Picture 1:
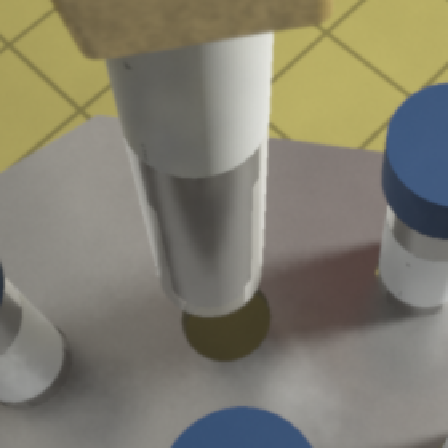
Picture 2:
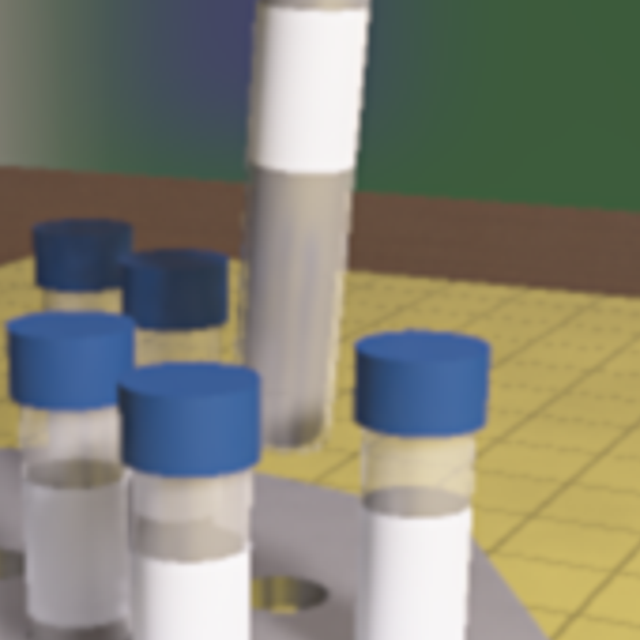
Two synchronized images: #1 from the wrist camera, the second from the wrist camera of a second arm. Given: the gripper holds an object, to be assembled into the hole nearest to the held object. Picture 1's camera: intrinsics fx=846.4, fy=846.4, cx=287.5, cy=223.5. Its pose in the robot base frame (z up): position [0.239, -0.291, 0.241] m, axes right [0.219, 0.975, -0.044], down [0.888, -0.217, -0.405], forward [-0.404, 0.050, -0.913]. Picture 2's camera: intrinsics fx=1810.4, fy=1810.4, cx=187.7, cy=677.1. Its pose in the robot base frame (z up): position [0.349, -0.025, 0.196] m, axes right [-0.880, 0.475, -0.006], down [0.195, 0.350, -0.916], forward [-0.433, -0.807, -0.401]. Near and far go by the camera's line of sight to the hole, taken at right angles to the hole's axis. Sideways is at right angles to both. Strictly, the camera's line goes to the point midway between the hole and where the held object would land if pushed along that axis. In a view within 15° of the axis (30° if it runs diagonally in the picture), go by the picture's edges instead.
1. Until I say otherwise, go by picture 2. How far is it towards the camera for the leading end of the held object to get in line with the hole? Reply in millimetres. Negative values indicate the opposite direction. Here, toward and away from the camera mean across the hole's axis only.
-0.9
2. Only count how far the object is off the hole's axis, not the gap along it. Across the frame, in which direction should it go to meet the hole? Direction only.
right
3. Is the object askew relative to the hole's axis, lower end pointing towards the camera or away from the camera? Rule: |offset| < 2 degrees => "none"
away
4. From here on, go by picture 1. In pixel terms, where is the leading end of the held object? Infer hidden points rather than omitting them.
[210, 269]
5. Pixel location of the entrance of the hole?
[226, 318]
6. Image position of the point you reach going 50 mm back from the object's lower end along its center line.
[194, 112]
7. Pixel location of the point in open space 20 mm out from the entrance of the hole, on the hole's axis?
[214, 285]
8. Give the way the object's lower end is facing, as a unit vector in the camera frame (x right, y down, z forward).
[-0.05, 0.43, 0.90]
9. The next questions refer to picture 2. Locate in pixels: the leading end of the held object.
[279, 438]
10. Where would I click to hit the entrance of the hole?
[280, 593]
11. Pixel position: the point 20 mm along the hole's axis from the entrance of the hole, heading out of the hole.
[282, 492]
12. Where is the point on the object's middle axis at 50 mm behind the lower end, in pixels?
[300, 159]
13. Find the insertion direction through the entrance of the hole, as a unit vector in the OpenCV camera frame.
[0.01, 0.92, 0.40]
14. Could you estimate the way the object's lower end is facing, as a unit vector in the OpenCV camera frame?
[-0.05, 0.88, 0.47]
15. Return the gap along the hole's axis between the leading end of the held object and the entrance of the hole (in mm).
30.5 mm
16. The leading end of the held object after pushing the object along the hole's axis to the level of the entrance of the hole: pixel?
[277, 595]
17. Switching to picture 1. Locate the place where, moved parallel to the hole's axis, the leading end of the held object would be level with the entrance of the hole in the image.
[229, 322]
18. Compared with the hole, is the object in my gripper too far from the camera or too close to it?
It's too close to the camera.
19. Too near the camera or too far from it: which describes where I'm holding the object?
Too near the camera.
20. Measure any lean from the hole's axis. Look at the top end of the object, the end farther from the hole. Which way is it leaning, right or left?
Right
